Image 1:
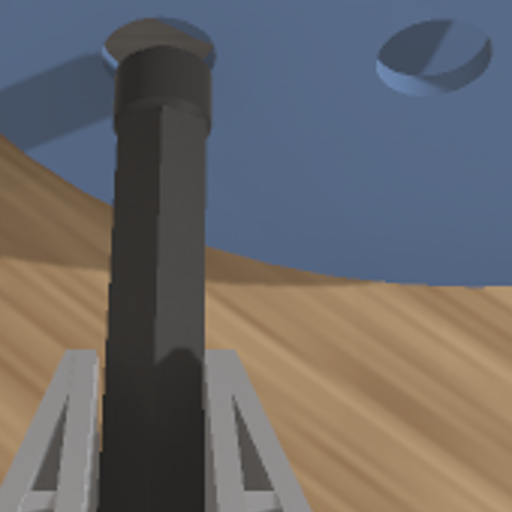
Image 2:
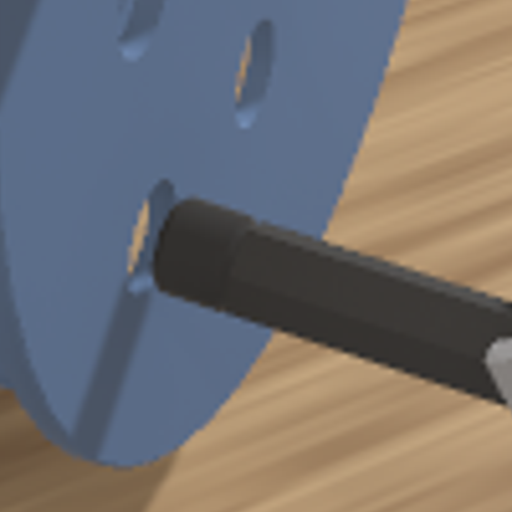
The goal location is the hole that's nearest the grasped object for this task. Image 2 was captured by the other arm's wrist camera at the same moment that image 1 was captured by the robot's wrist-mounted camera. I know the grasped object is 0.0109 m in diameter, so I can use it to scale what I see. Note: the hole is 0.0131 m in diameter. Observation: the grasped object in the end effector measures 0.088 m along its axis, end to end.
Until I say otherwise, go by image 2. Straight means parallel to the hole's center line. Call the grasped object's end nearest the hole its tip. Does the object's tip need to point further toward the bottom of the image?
Yes

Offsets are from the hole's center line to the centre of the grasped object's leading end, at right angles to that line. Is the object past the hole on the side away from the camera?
Yes
